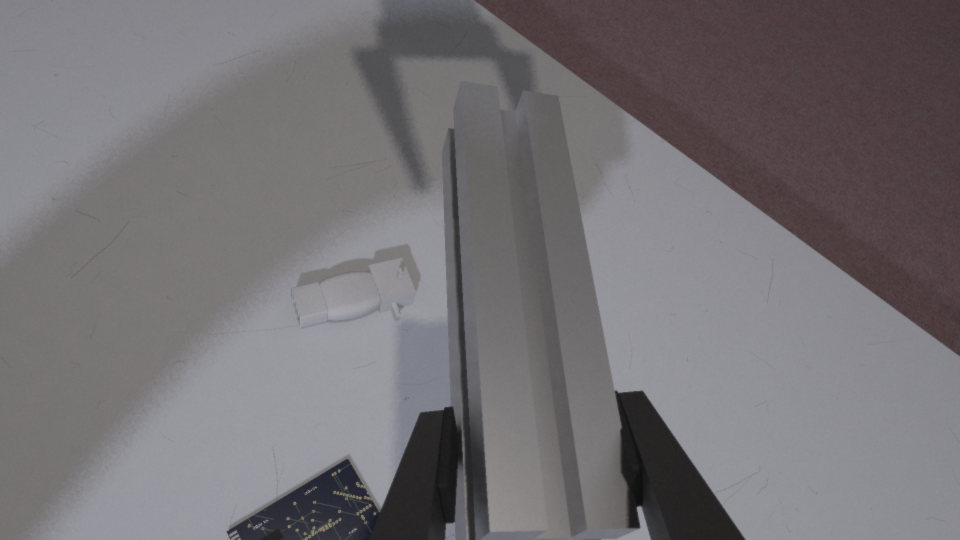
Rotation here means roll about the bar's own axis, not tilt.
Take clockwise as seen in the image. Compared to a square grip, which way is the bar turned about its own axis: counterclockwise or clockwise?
Clockwise
